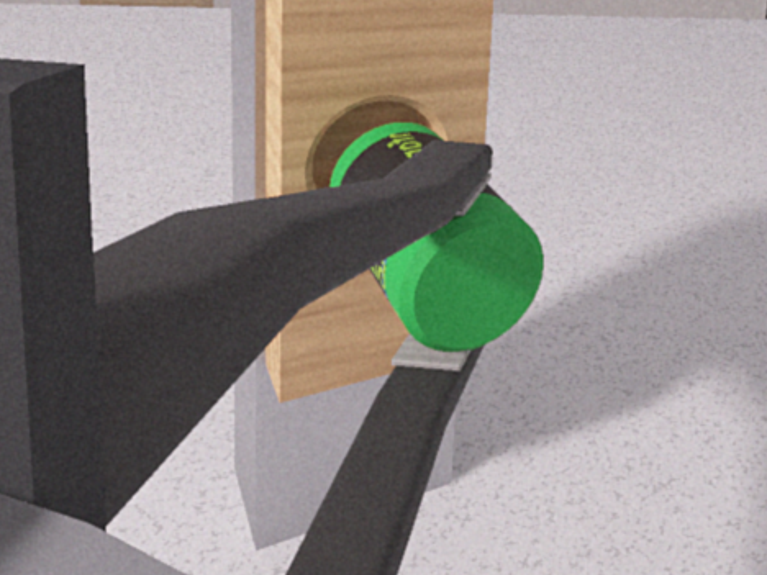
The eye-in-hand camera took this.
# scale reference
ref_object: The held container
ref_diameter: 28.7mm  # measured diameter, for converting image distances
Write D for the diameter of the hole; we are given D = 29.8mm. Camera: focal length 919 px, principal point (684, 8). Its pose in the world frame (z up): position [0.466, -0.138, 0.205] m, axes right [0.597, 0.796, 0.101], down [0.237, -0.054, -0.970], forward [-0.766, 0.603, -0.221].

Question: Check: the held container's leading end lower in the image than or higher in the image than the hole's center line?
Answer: Lower

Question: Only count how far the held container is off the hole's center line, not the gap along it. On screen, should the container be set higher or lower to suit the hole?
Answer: higher

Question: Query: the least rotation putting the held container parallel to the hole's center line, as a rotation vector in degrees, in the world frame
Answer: [0, 0, 0]

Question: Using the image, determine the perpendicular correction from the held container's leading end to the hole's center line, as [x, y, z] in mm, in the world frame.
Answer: [0.0, -0.9, 1.2]

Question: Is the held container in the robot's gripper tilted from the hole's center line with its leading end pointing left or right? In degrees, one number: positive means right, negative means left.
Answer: -0.1

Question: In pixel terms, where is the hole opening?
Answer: (379, 162)

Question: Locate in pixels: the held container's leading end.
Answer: (391, 178)

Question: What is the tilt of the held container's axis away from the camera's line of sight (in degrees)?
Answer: 29.0 deg

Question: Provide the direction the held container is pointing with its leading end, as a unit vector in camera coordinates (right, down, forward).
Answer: [-0.56, -0.23, 0.80]

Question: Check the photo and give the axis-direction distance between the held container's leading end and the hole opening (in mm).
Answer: 6.8 mm

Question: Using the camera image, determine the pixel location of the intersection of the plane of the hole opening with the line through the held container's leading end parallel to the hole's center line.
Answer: (383, 166)

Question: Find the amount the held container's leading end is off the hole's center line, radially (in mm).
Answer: 1.5 mm
